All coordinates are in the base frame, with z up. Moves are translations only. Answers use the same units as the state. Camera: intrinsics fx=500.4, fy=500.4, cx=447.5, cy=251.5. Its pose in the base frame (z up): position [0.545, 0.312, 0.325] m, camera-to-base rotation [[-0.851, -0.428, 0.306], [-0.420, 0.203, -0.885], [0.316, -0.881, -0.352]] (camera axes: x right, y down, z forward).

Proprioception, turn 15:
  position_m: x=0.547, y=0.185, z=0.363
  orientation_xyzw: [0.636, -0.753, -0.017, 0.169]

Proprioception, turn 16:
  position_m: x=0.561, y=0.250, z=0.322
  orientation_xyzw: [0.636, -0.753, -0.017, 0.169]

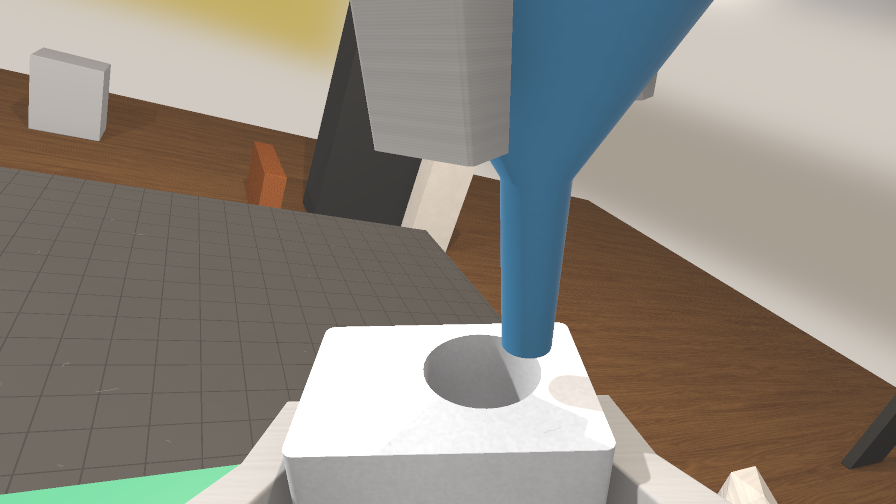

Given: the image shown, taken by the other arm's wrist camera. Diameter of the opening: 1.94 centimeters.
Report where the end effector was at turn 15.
x=0.547, y=0.185, z=0.363
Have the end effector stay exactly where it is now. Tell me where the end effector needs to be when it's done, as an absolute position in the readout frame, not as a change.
x=0.561, y=0.250, z=0.322
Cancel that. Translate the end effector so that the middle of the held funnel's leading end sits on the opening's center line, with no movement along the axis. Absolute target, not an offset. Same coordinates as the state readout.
x=0.568, y=0.249, z=0.320
